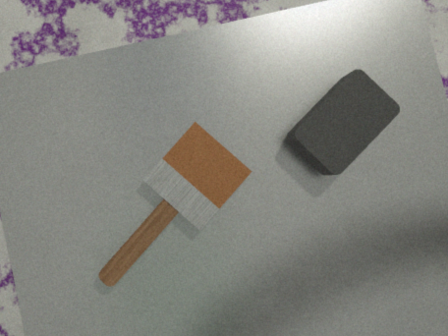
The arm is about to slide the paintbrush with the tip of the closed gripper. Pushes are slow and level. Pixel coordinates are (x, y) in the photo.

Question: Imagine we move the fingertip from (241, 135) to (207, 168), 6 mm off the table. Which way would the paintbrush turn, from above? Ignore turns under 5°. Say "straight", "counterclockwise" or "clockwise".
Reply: straight
